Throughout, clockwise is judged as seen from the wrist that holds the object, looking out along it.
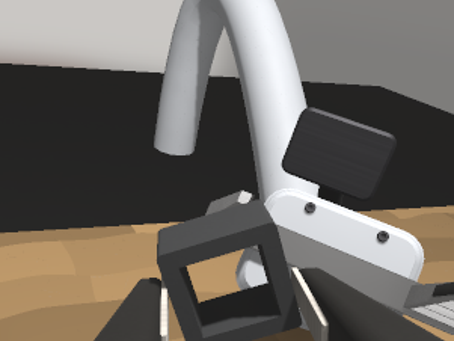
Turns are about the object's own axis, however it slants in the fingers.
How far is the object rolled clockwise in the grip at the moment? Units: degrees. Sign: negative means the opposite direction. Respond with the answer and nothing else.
-14
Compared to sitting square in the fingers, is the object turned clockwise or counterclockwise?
Counterclockwise
